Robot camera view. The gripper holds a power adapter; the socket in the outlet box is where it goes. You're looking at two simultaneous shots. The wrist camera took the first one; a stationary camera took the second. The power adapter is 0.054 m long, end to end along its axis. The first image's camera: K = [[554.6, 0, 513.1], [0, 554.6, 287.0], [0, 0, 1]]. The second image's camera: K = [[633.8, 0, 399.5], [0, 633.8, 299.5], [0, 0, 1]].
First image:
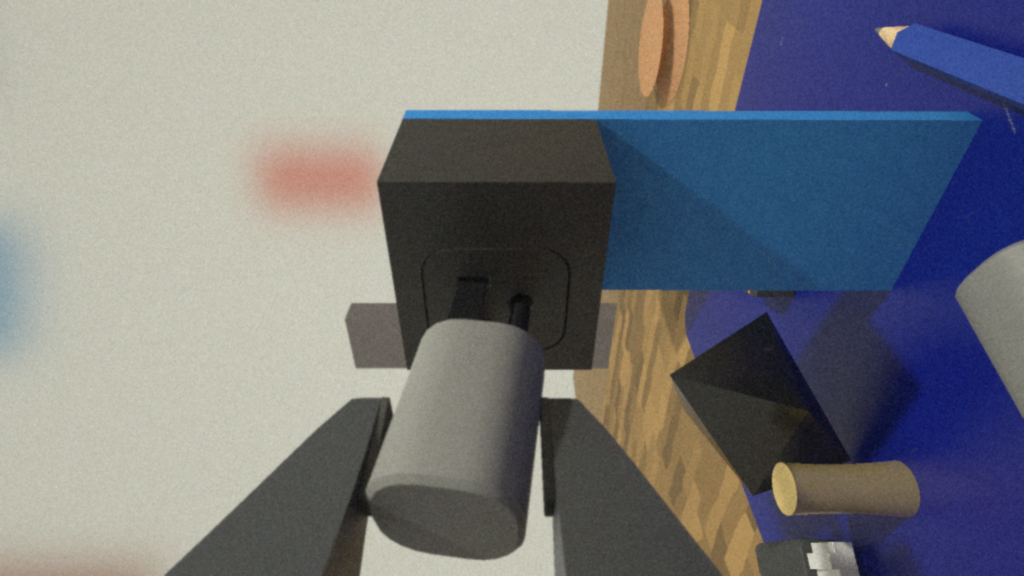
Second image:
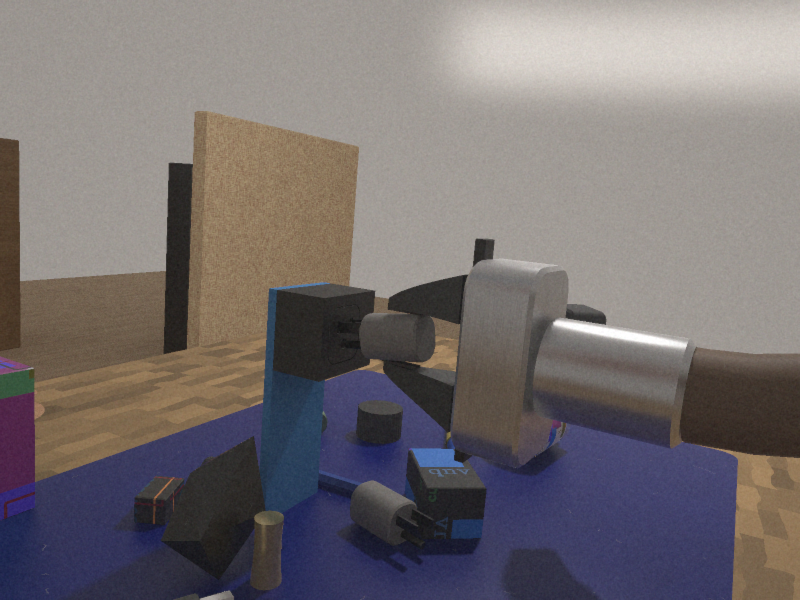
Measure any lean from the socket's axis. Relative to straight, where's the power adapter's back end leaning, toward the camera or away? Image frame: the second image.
It's leaning toward the camera.
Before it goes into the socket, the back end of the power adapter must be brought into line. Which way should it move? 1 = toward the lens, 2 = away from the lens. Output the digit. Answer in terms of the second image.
2
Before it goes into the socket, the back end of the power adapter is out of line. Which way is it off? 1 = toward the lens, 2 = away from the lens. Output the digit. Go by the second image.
1
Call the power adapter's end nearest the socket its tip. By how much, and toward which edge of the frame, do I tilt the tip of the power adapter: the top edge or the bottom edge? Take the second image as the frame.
7° toward the top edge
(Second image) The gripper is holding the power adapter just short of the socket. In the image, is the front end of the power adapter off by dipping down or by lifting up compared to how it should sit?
down
